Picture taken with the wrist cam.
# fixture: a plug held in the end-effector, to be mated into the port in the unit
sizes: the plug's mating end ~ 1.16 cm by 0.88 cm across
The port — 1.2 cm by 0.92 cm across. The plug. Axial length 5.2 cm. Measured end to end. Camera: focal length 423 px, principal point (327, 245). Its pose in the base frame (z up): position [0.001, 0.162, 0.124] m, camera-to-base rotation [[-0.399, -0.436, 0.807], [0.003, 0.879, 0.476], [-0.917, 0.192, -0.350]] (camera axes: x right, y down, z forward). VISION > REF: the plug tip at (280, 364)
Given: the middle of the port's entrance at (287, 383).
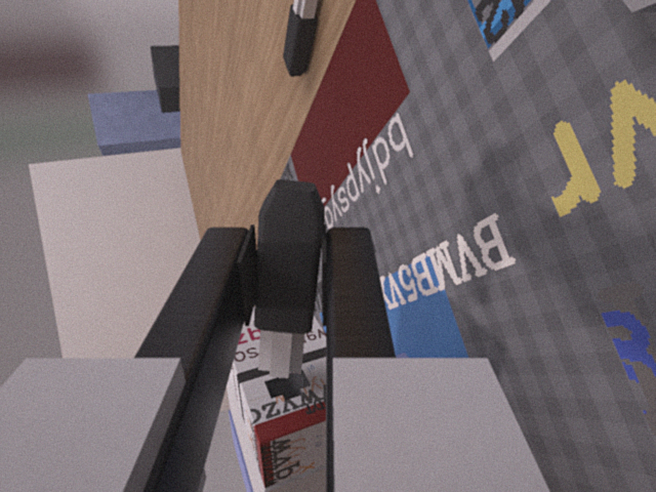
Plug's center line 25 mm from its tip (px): (286, 287)
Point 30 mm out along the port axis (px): (281, 298)
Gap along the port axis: 8.0 mm
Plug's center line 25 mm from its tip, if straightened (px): (275, 289)
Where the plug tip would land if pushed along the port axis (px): (282, 384)
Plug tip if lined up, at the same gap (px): (286, 362)
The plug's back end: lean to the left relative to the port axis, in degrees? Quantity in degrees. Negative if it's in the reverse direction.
-7
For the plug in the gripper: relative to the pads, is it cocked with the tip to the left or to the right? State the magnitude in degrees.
6 degrees left
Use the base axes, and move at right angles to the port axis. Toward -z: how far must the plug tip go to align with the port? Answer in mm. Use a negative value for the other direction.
1.5
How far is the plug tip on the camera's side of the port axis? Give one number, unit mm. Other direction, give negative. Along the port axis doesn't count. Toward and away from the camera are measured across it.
0.3
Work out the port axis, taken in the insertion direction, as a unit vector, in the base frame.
[0.00, 1.00, 0.00]
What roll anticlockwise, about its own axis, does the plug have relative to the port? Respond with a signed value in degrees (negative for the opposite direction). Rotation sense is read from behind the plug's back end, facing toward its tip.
-24
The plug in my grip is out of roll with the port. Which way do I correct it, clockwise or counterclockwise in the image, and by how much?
Counterclockwise, by 24°.
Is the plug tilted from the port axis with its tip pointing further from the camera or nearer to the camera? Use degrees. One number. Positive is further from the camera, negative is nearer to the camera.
-3
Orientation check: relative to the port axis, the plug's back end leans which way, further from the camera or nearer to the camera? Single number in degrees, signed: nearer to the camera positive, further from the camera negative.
-3
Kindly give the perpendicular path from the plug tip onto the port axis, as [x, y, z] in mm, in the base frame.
[-0.1, 0.0, -1.5]
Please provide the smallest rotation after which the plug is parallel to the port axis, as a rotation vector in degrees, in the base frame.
[-7, 0, -1]
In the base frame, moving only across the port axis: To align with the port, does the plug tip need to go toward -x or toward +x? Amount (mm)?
0.1 mm -x
